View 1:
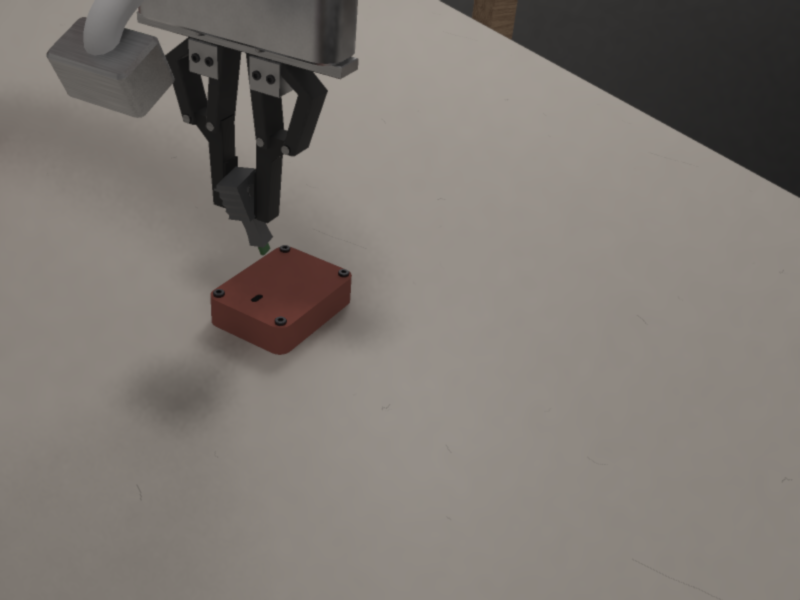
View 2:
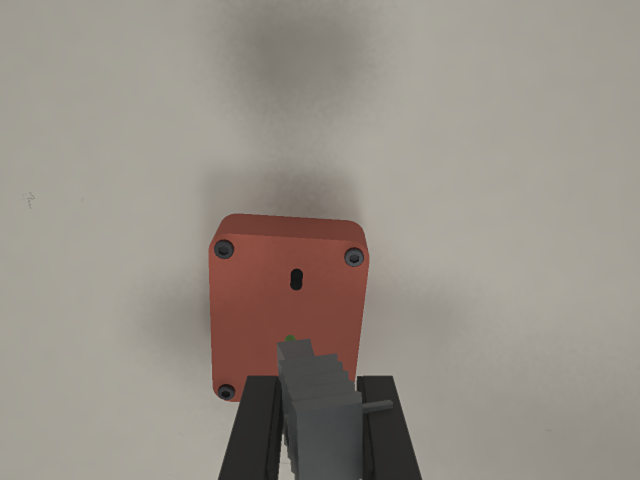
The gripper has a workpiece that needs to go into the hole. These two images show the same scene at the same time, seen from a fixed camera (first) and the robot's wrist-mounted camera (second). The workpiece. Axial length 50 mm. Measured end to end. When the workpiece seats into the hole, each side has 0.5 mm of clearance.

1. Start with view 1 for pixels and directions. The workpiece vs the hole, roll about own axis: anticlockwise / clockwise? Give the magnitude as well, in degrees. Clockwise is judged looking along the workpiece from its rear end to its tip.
3.8° anticlockwise
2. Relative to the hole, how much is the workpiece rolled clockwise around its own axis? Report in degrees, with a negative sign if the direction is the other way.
-3.8
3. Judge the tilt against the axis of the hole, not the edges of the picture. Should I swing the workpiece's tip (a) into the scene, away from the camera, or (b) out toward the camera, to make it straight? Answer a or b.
b
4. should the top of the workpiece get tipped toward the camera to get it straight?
no
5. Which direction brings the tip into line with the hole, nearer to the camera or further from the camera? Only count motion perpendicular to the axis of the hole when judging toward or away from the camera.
nearer
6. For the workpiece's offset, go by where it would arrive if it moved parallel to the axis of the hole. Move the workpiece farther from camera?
No
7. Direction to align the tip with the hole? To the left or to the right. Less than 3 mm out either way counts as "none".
left
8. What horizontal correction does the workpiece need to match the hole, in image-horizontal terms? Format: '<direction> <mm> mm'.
left 4.9 mm
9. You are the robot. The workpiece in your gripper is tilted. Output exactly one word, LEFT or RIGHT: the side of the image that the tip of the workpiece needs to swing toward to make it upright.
LEFT
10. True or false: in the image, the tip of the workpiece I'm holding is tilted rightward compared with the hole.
True
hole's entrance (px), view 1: x=256, y=298
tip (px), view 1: x=265, y=251
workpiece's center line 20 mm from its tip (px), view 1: x=254, y=222
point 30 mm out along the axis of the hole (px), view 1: x=256, y=253
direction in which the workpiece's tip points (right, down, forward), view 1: [0.22, 0.75, 0.62]
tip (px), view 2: x=290, y=346
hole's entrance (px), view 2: x=296, y=279
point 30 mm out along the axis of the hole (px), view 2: x=291, y=329
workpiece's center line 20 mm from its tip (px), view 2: x=302, y=377
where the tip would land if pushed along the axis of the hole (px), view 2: x=294, y=298
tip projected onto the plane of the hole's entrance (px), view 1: x=265, y=292
